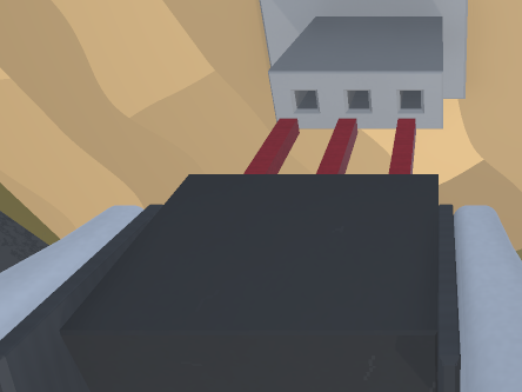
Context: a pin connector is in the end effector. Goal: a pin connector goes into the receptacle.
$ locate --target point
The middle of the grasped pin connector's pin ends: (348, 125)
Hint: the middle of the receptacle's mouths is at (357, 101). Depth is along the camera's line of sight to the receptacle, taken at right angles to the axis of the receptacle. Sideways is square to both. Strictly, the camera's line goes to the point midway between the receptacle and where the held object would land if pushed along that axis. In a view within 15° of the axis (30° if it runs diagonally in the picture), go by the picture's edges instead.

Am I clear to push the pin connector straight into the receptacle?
Yes. It's lined up and straight, so push it straight in.

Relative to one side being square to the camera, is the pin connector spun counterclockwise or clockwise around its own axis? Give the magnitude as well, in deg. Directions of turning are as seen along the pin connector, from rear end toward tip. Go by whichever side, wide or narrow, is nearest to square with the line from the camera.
21° counterclockwise
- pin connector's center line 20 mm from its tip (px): (322, 197)
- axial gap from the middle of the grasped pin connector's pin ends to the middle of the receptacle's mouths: 10.2 mm
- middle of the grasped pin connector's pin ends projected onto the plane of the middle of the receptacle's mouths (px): (357, 100)
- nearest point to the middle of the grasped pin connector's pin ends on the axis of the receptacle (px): (348, 127)
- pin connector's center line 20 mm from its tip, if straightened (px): (322, 197)
